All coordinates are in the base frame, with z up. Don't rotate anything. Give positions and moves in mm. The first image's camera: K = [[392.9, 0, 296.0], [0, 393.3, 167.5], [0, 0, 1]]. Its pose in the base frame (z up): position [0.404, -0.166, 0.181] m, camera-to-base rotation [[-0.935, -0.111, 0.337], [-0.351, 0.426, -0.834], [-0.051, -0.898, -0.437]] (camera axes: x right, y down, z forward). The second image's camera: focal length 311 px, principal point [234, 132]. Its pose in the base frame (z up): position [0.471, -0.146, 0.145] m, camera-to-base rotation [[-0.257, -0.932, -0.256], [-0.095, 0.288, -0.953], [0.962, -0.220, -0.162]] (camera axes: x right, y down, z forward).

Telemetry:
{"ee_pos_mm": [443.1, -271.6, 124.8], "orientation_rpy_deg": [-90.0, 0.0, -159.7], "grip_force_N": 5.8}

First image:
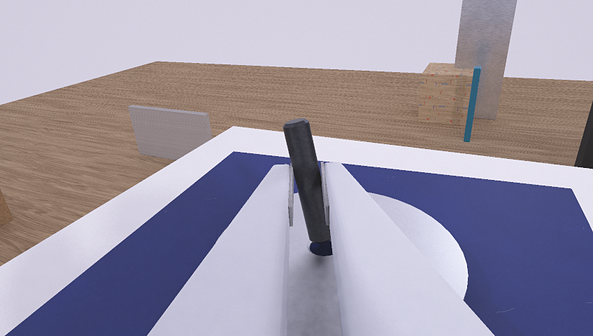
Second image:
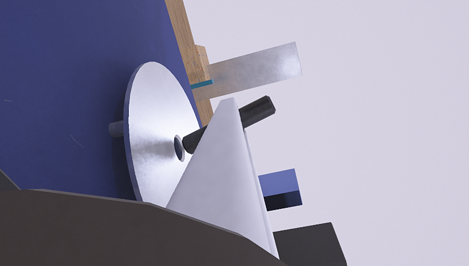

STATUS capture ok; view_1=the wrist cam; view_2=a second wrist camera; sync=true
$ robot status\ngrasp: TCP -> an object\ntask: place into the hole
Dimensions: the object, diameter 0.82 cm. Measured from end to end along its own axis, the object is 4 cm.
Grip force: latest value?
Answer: 5.8 N

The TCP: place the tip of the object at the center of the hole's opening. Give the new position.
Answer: [442.7, -272.7, 121.6]
